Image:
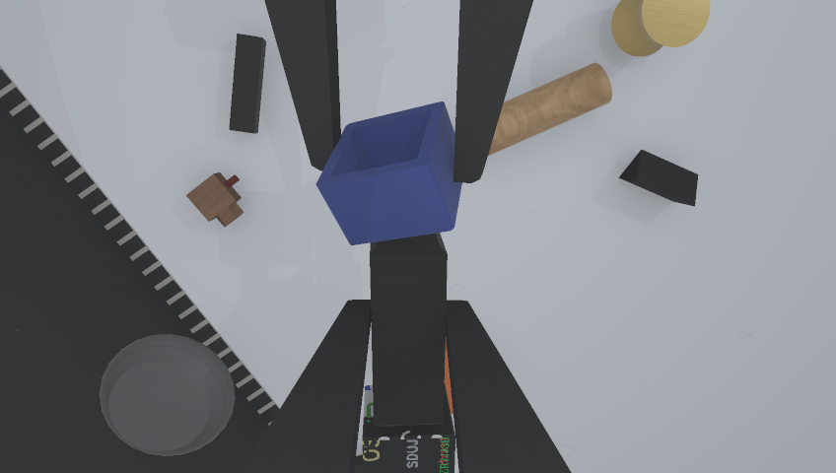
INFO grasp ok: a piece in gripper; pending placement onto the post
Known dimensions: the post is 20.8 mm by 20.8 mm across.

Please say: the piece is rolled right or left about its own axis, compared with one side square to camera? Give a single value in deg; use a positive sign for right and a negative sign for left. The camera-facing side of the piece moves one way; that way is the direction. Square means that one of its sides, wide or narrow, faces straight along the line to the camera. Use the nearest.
-25
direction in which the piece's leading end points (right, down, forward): [0.33, 0.73, 0.59]

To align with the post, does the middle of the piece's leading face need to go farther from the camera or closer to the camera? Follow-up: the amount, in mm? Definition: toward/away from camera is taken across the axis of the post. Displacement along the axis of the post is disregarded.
1.2 mm farther
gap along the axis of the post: 9.9 mm

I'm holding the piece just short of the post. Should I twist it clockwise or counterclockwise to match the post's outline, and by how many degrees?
Counterclockwise, 18 degrees.

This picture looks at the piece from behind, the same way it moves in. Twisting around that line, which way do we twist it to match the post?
Counterclockwise.
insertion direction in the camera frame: [0.00, 0.95, 0.30]
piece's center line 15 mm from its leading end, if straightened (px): [409, 148]

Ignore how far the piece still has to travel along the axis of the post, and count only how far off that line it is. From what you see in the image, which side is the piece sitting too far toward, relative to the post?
The right

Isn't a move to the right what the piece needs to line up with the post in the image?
No
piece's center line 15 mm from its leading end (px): [390, 159]
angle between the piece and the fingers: 25°
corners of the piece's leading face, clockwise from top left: [373, 180], [466, 162], [454, 231], [348, 246]

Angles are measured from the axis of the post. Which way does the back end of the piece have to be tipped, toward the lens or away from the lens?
Away from the lens
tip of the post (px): [406, 235]

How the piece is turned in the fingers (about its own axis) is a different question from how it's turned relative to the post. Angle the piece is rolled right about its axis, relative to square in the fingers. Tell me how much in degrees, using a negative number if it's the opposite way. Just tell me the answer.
4

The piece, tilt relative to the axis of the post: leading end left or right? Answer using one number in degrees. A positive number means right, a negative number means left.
20
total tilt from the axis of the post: 29°
